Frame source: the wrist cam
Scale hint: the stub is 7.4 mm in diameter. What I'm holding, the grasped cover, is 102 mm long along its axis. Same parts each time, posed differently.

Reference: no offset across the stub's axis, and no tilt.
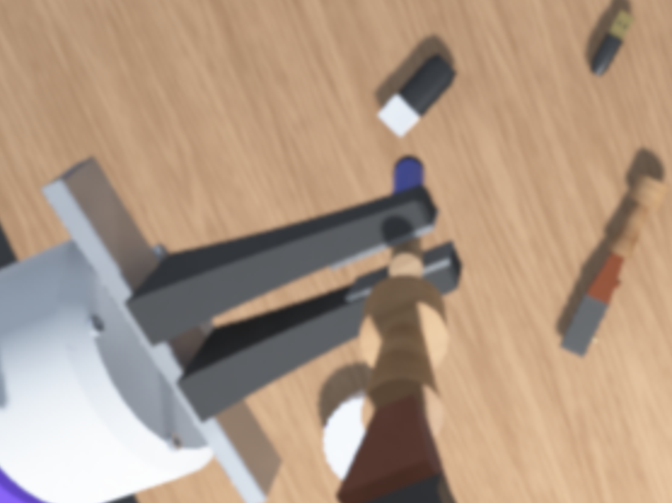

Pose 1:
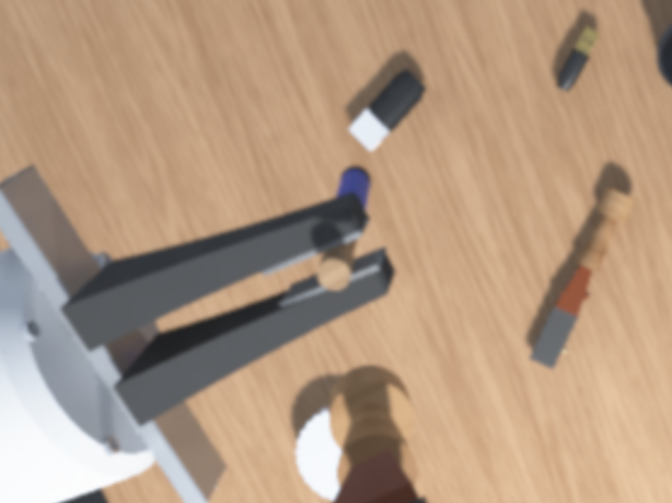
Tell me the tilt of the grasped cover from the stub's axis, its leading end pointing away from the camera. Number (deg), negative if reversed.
12
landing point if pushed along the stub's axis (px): (375, 344)
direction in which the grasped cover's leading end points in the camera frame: [-0.10, -0.25, 0.96]

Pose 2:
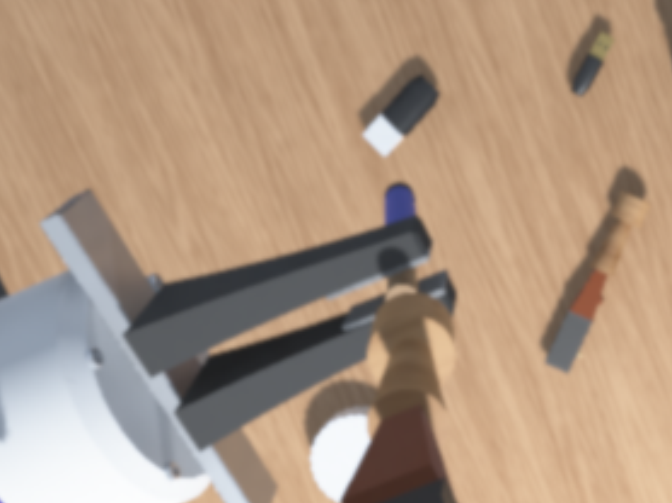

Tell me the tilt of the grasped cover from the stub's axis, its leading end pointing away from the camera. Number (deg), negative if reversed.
2
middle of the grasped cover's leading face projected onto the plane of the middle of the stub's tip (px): (410, 286)
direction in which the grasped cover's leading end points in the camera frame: [0.00, -0.42, 0.91]

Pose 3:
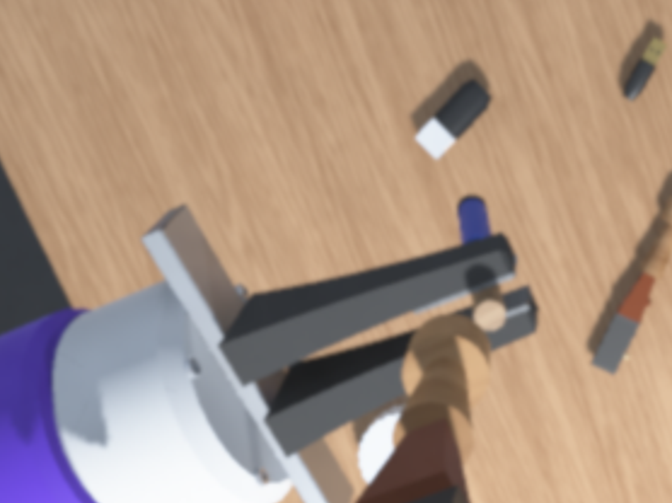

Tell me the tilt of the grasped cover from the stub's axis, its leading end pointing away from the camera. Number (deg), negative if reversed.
6
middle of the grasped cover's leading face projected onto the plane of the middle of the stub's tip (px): (446, 295)
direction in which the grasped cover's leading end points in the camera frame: [0.08, -0.37, 0.93]
